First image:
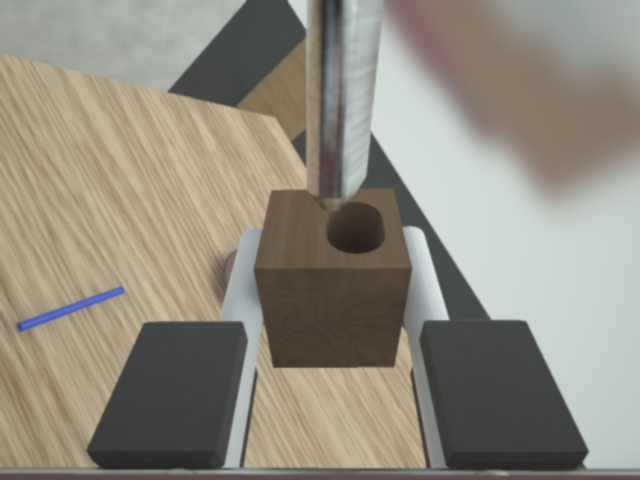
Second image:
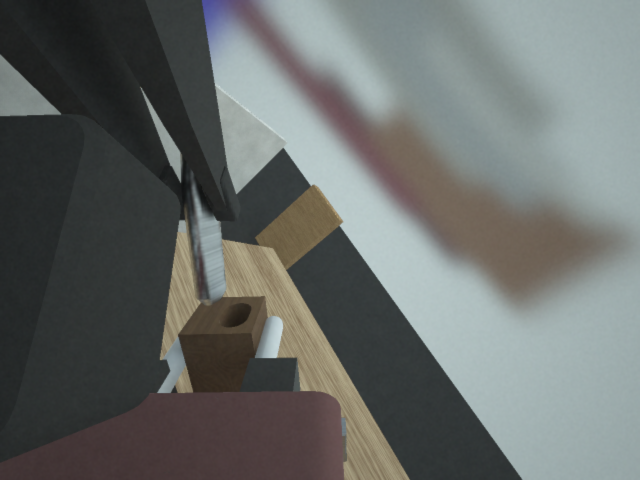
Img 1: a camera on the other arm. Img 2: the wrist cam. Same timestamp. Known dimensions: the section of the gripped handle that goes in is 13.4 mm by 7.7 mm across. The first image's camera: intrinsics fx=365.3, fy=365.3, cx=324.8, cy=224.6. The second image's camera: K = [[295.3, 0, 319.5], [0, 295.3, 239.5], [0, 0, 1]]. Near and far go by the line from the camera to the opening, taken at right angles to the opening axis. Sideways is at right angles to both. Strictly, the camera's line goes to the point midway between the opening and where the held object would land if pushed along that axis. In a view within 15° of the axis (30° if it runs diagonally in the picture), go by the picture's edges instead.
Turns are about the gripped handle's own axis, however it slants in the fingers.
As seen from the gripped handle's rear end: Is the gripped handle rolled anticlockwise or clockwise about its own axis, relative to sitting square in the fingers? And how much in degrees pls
27° clockwise

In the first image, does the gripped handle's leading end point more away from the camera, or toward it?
Away

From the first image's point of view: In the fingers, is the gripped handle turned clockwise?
Yes

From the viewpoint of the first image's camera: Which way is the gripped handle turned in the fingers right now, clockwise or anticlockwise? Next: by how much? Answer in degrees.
27° clockwise
